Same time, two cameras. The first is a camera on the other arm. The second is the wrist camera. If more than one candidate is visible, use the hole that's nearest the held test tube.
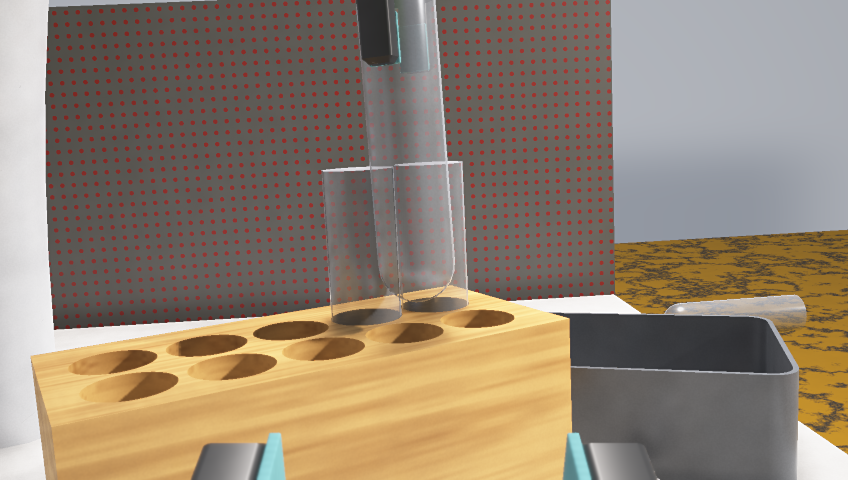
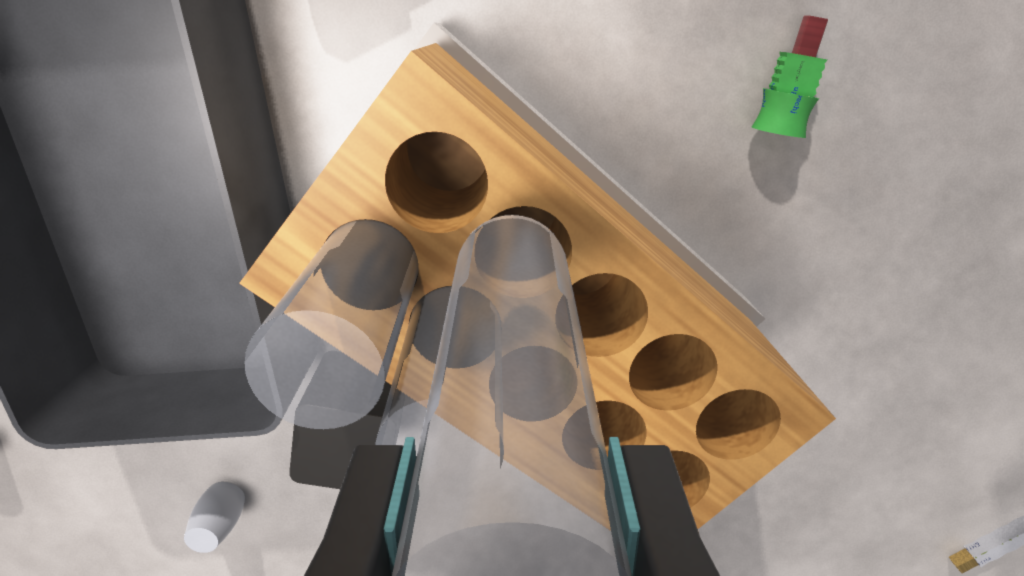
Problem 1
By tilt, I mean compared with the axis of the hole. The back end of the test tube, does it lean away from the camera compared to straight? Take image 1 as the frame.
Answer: Yes
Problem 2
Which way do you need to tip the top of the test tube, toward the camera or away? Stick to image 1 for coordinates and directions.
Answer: toward
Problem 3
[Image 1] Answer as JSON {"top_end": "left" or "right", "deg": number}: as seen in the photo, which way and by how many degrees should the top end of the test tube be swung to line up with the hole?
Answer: {"top_end": "right", "deg": 2}
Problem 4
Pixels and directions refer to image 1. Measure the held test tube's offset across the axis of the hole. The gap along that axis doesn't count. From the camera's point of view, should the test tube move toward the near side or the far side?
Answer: Toward the near side.
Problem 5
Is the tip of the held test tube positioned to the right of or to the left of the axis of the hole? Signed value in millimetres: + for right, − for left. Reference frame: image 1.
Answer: 6.2
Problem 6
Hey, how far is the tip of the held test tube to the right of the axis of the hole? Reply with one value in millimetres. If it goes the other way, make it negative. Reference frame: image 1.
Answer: 6.2
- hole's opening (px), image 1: (404, 332)
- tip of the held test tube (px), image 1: (419, 300)
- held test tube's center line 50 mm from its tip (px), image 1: (408, 166)
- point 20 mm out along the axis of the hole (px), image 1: (401, 280)
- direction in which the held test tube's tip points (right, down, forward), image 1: [0.08, 0.99, 0.10]
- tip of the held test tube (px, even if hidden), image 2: (511, 250)
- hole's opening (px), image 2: (523, 253)
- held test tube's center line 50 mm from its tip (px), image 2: (511, 343)
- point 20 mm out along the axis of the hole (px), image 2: (526, 279)
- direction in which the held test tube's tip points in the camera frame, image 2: [0.00, -0.44, 0.90]
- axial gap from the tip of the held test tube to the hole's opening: 11.5 mm
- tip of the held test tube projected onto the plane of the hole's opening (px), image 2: (510, 237)
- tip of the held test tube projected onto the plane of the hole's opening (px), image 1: (421, 330)
